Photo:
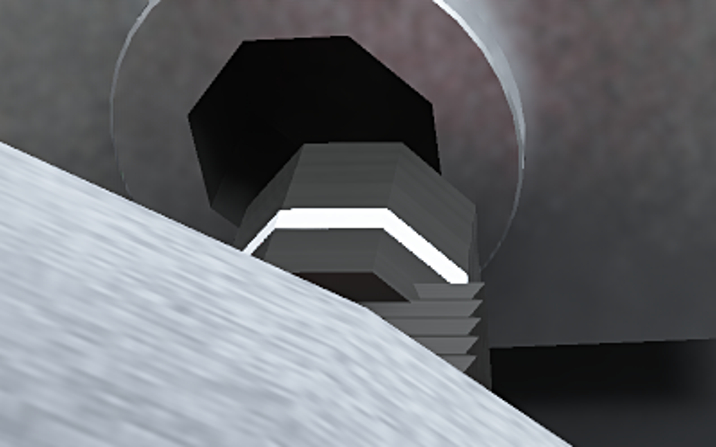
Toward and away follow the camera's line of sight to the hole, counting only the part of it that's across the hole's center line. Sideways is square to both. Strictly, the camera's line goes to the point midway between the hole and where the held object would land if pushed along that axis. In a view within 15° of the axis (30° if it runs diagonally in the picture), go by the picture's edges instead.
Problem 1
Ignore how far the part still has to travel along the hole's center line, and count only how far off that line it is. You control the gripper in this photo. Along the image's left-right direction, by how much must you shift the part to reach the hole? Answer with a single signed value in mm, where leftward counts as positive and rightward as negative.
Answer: +7 mm
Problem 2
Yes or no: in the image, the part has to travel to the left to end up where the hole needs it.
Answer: Yes
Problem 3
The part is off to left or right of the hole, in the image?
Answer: Right
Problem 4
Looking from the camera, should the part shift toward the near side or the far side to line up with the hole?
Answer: Near side
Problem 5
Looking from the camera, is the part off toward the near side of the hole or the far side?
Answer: Far side
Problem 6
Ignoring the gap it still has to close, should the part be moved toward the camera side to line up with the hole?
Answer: Yes
